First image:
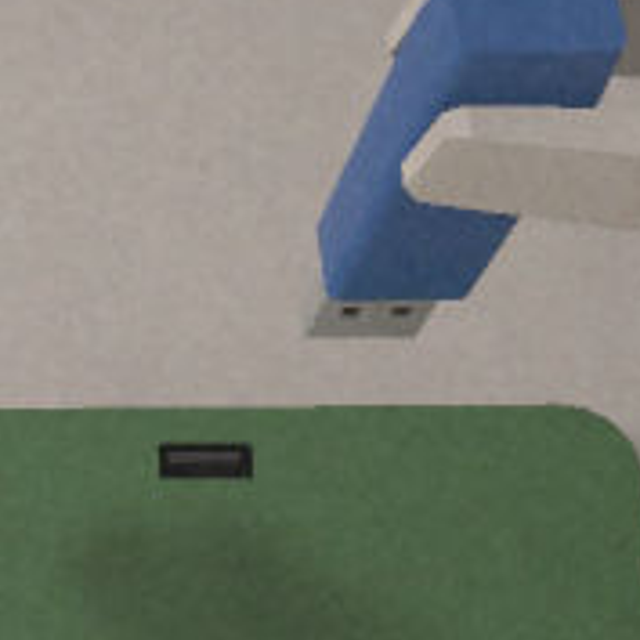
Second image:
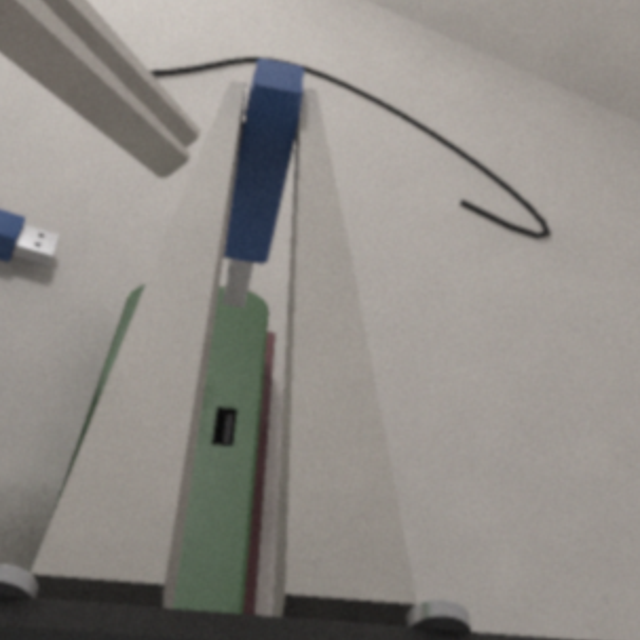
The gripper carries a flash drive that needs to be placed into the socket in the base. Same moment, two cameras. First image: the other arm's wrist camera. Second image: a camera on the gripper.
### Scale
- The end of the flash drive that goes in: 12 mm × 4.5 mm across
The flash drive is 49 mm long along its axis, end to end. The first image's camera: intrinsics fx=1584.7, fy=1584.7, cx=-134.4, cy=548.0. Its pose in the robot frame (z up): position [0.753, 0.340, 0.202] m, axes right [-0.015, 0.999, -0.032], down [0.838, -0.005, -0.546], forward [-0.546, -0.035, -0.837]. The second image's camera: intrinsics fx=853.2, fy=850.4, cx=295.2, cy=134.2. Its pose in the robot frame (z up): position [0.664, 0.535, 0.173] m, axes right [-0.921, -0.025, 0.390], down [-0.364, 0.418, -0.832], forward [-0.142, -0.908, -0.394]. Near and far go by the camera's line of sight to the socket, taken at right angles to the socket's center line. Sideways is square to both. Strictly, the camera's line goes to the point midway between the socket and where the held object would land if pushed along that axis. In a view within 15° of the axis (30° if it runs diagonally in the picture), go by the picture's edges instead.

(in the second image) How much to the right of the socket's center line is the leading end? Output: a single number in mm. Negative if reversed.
-0.3

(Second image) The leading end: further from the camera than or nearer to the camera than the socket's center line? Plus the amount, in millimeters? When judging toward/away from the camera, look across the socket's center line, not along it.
nearer, 8.3 mm

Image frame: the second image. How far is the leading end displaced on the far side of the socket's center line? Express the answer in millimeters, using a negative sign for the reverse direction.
-8.3

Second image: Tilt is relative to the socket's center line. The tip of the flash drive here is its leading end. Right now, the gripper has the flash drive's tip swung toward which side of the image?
Left

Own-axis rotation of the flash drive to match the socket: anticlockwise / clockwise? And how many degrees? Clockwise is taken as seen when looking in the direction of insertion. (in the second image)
clockwise, 1 deg

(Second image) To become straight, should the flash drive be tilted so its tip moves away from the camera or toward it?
It should be tilted so its tip moves toward the camera.

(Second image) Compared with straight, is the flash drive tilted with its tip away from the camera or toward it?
It's tilted with its tip away from the camera.
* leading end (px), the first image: (357, 320)
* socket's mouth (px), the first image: (205, 461)
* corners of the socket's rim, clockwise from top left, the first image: (157, 443), (251, 443), (254, 479), (159, 480)
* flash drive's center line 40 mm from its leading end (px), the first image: (492, 82)
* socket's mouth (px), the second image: (224, 426)
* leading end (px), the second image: (235, 289)
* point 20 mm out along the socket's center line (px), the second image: (230, 360)
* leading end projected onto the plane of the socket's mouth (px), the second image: (221, 452)
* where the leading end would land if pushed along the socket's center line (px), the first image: (268, 460)
